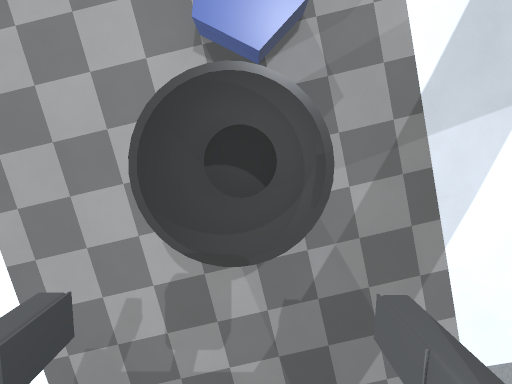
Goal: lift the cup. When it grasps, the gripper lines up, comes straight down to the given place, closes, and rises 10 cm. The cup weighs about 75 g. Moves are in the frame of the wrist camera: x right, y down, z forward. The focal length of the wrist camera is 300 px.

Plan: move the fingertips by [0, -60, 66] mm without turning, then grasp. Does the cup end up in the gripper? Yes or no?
Yes
